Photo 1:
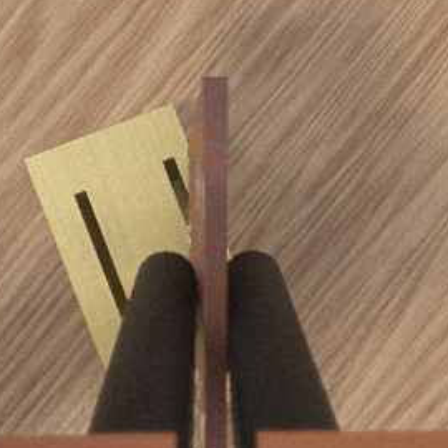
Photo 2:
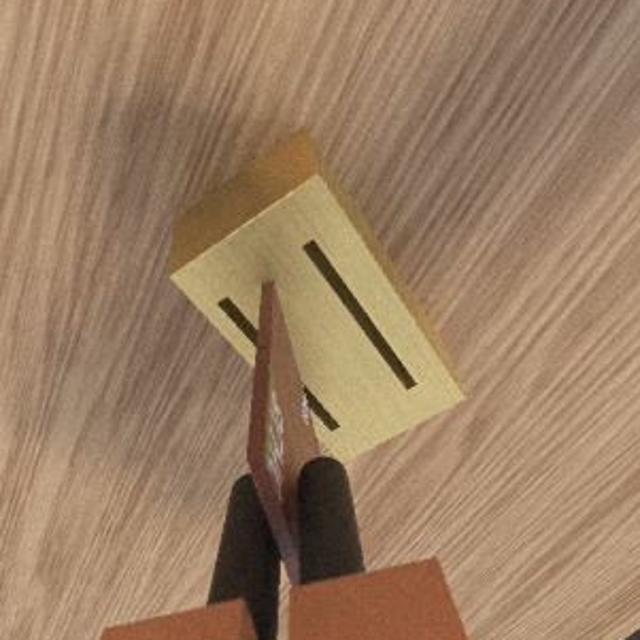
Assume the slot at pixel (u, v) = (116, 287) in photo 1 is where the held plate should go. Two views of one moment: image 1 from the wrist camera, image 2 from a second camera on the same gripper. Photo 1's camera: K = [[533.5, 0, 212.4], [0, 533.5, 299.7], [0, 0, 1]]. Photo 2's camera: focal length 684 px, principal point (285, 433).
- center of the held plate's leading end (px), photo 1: (194, 254)
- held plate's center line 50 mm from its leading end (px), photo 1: (204, 273)
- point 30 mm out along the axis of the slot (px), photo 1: (96, 286)
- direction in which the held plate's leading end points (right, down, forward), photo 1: [-0.07, -0.16, 0.98]
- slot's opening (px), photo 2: (364, 322)
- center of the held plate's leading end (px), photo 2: (294, 376)
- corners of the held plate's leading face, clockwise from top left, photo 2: (261, 283), (274, 280), (321, 455), (311, 457)
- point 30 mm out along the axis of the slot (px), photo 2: (384, 385)
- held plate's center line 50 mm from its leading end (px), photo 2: (294, 480)
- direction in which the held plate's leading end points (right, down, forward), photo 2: [0.01, -0.57, 0.82]
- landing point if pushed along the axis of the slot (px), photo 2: (292, 366)
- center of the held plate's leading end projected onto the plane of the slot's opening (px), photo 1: (194, 255)
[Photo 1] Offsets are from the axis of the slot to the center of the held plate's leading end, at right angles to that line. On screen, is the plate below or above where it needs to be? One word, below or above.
above
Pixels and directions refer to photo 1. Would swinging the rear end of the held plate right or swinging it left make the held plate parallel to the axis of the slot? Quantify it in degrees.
left, 3°
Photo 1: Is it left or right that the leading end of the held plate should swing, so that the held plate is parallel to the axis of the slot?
right
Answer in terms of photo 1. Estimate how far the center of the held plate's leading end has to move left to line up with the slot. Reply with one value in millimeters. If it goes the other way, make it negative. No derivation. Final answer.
24
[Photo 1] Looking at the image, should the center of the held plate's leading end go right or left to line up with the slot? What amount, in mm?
left, 24 mm
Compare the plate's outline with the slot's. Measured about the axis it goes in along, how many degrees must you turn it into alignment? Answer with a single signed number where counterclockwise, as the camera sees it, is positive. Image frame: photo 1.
+20 degrees
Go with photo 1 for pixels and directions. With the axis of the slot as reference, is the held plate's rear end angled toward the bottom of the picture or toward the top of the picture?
down
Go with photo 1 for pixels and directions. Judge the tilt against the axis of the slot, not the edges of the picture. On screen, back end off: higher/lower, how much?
Lower, 8°
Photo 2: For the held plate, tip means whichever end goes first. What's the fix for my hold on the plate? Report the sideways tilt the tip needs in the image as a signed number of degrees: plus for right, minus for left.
-3°
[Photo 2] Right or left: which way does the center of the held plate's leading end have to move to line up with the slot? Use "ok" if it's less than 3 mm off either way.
right
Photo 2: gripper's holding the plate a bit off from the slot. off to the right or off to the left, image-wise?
to the left
